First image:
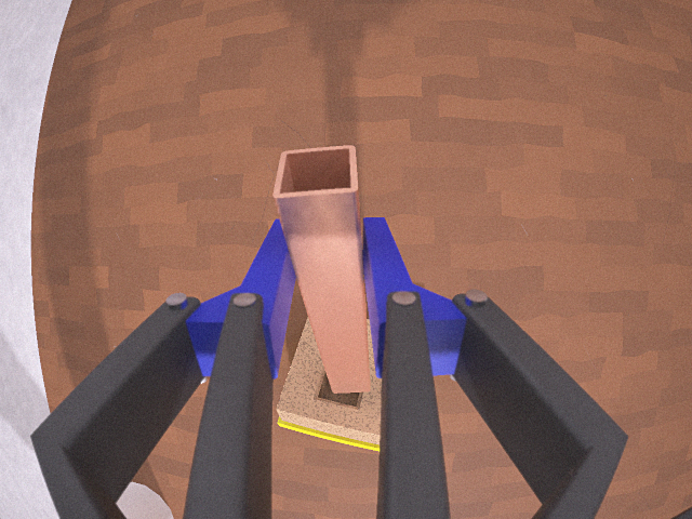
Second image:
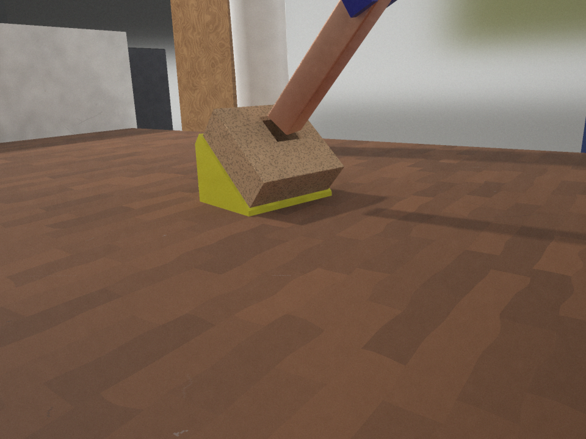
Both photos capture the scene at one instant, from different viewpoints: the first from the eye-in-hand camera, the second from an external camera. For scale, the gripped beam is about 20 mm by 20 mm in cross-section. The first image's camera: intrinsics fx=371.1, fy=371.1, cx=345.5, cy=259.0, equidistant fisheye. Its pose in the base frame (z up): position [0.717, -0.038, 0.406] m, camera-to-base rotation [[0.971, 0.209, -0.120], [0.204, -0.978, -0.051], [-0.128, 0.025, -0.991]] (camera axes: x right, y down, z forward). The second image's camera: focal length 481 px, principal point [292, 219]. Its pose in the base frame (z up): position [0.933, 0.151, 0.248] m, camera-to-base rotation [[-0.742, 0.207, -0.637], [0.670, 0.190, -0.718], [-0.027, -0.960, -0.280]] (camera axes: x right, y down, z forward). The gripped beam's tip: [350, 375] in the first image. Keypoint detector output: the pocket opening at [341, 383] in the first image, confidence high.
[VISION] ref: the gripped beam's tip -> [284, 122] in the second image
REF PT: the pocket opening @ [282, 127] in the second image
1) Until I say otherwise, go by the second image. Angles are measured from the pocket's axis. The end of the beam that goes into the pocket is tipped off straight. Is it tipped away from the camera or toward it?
toward

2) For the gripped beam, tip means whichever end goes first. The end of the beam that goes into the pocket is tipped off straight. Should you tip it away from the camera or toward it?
away

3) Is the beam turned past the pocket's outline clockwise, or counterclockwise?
counterclockwise

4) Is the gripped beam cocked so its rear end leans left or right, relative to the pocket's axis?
Right

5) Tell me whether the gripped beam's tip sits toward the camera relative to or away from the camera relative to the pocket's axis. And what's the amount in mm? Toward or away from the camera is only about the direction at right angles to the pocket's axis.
Toward, 5.0 mm

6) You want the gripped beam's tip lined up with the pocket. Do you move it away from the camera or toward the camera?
Away
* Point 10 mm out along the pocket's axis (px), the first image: [342, 377]
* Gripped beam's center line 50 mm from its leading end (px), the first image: [342, 329]
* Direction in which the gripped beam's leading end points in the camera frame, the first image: [0.08, 0.64, 0.76]
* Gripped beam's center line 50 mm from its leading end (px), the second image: [323, 64]
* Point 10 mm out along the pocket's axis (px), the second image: [287, 117]
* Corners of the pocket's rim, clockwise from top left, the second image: [263, 118], [285, 116], [300, 136], [278, 139]
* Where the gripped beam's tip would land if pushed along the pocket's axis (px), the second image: [279, 131]
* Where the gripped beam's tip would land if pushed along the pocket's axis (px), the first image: [350, 380]

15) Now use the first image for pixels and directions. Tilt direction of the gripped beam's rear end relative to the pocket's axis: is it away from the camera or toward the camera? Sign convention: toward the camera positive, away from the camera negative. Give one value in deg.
-1

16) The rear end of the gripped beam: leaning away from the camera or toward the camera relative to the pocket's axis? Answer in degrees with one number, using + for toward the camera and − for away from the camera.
-1
